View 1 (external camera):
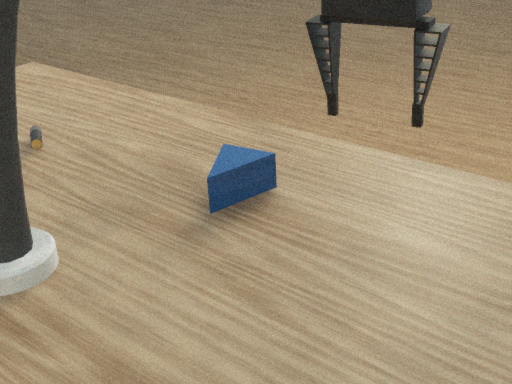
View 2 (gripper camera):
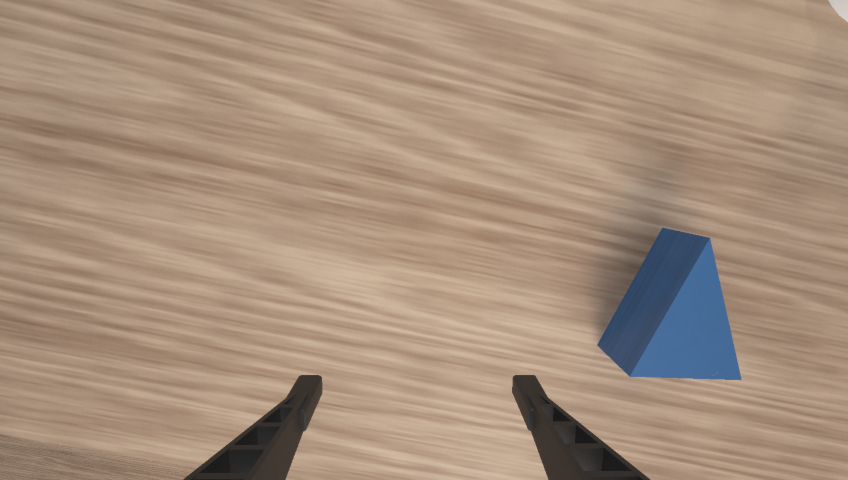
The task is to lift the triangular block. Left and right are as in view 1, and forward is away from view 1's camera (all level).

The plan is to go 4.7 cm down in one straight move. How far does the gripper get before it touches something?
All the way
